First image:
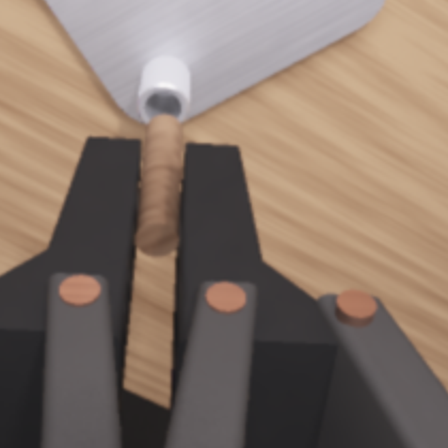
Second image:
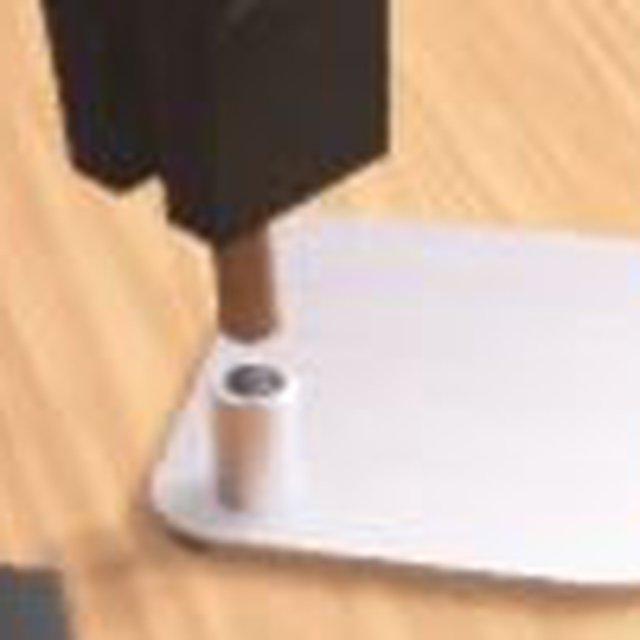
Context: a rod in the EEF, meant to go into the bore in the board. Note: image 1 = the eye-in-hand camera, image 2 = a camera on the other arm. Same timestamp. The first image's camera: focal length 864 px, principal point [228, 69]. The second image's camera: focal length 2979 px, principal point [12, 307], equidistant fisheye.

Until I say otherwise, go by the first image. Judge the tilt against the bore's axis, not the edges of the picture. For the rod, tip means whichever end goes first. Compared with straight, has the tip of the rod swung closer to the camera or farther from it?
closer

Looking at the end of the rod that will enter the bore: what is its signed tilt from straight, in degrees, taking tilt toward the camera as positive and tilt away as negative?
5°

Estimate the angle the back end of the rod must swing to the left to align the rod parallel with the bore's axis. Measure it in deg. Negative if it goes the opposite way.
+1

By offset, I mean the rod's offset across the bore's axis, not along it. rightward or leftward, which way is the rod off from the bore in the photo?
rightward

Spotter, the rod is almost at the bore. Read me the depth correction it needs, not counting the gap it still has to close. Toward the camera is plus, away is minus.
+0.7 mm

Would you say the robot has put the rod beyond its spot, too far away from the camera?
Yes
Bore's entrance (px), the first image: [163, 108]
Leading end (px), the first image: [164, 130]
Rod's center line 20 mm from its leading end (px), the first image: [159, 197]
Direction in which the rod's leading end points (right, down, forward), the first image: [-0.03, -0.47, 0.88]
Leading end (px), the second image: [250, 326]
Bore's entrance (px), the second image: [252, 381]
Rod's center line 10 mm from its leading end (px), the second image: [242, 248]
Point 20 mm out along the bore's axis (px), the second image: [248, 218]
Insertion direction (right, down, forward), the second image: [0.06, 0.86, 0.51]
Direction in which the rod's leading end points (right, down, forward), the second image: [0.13, 0.82, 0.56]
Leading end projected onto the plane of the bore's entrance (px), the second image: [251, 386]
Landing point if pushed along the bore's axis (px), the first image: [166, 111]
